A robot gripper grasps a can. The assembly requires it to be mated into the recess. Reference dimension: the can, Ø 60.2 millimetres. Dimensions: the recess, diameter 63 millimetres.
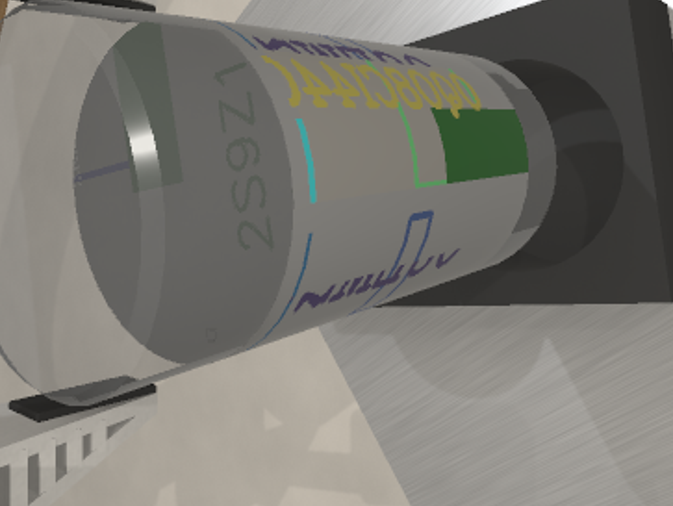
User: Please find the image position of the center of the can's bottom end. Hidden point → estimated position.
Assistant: (450,164)
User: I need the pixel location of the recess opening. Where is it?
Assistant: (510,166)
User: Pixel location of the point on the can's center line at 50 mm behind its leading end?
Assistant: (340,175)
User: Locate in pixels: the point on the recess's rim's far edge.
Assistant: (418,160)
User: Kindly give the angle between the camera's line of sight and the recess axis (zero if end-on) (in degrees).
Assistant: 25°
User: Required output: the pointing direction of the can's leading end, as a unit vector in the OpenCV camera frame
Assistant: [0.69, -0.08, 0.72]
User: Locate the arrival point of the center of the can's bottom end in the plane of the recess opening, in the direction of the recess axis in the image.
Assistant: (489,166)
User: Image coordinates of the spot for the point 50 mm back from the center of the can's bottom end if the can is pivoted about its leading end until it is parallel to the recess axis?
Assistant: (339,156)
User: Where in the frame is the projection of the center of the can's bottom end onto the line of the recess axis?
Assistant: (472,163)
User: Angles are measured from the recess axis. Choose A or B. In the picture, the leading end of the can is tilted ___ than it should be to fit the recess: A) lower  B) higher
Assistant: B
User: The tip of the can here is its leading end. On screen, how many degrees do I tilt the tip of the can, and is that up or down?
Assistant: 5°, down
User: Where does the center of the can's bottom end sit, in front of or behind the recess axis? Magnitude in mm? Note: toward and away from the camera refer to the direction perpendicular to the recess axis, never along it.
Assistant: behind, 6.5 mm
